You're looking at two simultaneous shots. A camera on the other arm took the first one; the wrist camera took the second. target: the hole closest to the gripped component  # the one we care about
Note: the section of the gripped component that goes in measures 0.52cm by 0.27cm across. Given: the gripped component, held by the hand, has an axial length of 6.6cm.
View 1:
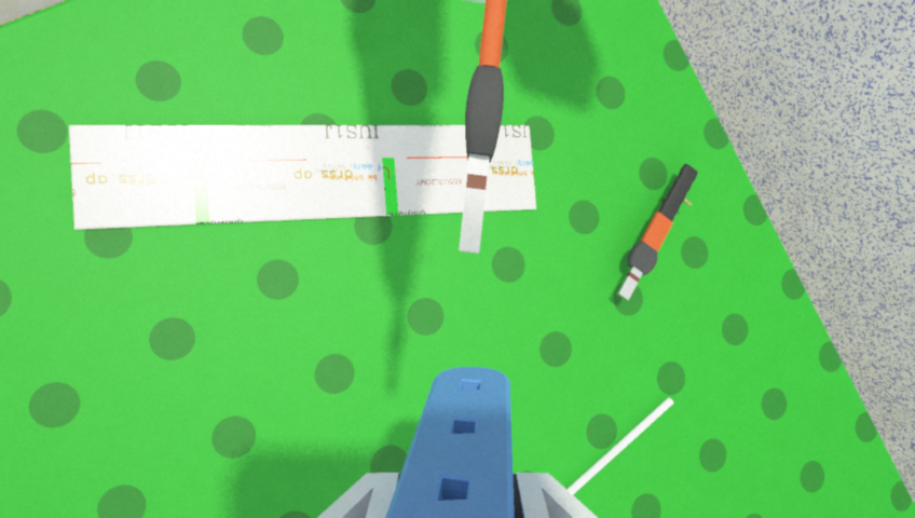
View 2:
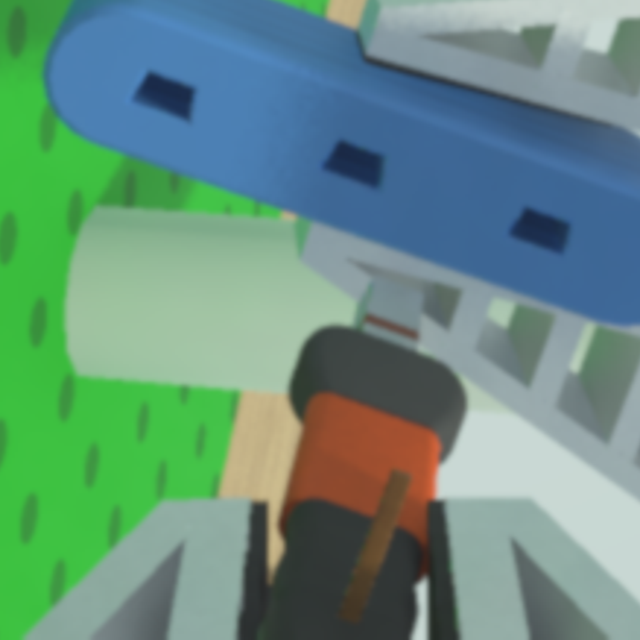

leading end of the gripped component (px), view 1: (469, 252)
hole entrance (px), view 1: (463, 425)
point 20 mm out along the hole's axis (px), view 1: (465, 293)
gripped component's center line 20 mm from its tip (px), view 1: (484, 109)
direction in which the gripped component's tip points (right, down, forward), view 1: [-0.11, 0.99, 0.00]
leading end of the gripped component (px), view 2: (393, 299)
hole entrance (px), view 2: (355, 164)
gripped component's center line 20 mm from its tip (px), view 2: (377, 400)
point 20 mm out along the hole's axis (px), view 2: (358, 259)
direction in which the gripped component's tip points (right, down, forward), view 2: [0.08, -0.13, 0.99]
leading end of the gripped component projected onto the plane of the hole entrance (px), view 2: (384, 168)
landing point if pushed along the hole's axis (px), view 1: (467, 433)
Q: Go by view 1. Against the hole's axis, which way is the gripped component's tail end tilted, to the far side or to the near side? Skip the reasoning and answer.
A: far side
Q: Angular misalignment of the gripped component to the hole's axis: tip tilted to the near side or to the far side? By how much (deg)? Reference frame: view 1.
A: near side, 7 deg
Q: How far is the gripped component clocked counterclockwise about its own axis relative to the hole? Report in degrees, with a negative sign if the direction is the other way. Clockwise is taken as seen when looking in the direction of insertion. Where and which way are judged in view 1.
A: +2
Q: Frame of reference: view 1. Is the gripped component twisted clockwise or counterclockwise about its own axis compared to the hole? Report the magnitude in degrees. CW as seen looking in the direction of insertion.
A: counterclockwise, 2 deg
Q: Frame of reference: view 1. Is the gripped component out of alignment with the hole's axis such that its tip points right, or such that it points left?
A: left
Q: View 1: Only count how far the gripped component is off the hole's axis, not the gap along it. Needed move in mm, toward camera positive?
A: -3 mm
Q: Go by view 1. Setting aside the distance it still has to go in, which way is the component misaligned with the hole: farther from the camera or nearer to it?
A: Nearer
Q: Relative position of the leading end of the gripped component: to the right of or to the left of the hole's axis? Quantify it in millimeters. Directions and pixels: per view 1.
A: right, 1 mm
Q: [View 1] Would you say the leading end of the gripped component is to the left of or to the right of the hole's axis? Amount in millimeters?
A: right, 1 mm
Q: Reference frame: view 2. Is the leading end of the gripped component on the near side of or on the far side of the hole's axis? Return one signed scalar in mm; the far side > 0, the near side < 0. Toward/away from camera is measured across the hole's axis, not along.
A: 0
